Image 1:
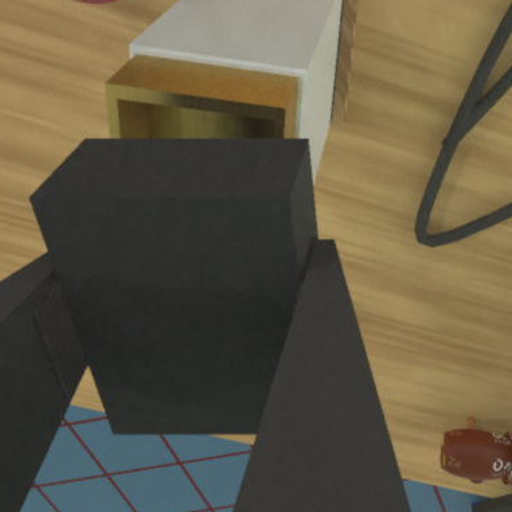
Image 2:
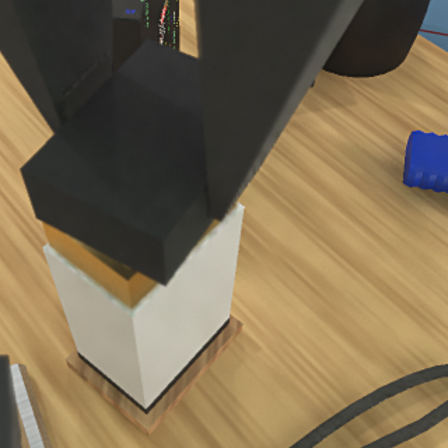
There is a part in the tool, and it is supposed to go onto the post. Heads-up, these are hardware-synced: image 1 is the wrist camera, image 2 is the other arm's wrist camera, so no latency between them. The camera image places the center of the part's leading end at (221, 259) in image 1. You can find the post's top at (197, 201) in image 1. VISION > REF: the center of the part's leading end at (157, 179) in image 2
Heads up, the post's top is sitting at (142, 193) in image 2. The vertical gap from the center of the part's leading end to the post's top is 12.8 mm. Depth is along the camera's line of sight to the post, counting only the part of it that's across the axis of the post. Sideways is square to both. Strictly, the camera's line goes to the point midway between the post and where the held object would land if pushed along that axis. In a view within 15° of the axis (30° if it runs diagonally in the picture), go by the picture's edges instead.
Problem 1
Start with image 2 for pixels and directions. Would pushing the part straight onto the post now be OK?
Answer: Not yet. Turn the part 9° clockwise, as seen from its back end. Move the part 4 mm left and 7 mm farther from the camera. Then push it straight on.
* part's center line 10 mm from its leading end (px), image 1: (203, 299)
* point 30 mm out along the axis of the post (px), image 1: (135, 317)
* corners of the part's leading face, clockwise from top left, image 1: (86, 137), (309, 137), (330, 357), (149, 357)
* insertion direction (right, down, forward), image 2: [0.02, 0.54, 0.84]
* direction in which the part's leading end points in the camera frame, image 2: [0.02, 0.54, 0.84]
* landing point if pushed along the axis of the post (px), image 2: (159, 213)
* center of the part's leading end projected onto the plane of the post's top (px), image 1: (239, 215)
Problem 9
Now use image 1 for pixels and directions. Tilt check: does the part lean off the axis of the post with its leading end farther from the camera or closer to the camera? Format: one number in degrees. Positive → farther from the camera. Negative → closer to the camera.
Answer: 0
